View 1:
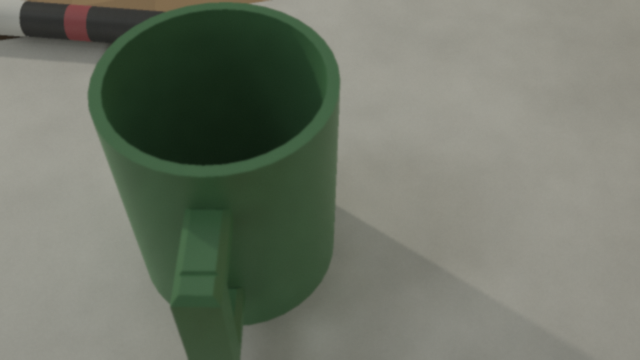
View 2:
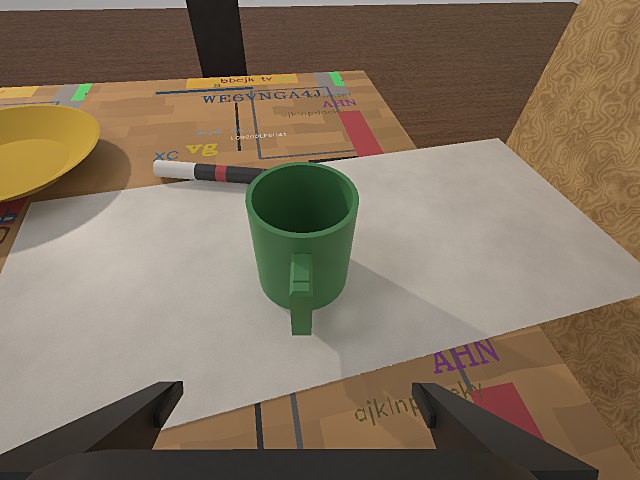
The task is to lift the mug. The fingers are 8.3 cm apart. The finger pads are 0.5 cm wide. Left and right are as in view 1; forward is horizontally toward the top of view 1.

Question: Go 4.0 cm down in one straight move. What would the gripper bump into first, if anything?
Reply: Nothing
